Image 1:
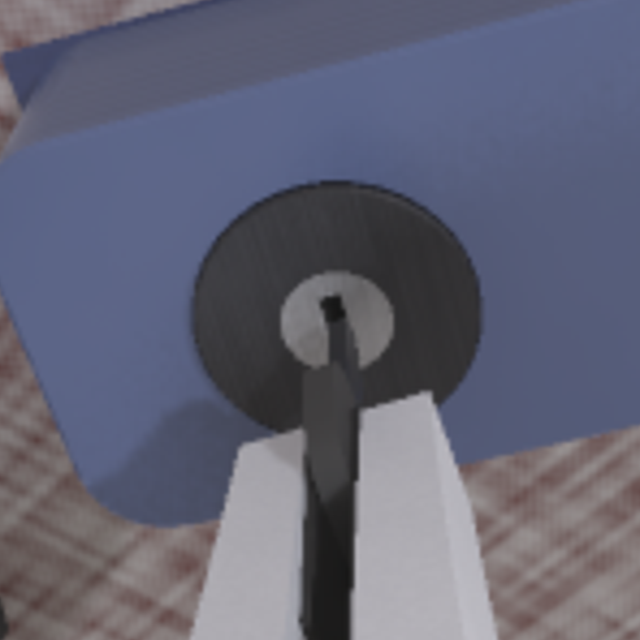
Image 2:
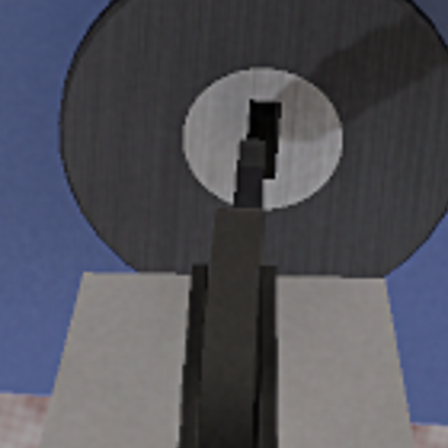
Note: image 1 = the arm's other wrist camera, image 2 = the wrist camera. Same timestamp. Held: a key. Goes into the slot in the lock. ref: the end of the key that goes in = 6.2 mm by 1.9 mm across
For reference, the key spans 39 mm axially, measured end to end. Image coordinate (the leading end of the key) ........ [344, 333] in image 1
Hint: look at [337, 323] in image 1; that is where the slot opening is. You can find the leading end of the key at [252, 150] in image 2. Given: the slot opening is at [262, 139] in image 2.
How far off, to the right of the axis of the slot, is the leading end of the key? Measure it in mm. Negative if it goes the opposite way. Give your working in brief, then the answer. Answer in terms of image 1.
Tip at [344, 333], slot at [337, 323]
Gap along the axis ≈ 2.2 mm
Pushed straight in, it lands at [344, 323]
Its miss has a component of 7.6 px to the right
Scale that way ≈ 9.29 px/mm
Offset = 7.6 / 9.29 = 0.8 mm
=> 0.8

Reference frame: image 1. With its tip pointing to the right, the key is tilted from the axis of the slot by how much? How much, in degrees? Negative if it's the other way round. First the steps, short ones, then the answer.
Tip at [344, 333]
20 mm back along its center line: [350, 429]
If it were straight, that would be at [344, 429]
The difference has a component of 6.2 px to the right
At about 10.47 px/mm, that's 6.2 / 10.47 = 0.6 mm
Its back end leans asin(0.6 / 20) = 2° that way, so its tip points to the left
=> -2
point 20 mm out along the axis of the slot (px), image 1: [335, 417]
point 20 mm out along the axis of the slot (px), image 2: [260, 297]
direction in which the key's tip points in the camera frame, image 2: [0.05, -0.30, 0.95]
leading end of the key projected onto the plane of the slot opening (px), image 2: [252, 135]
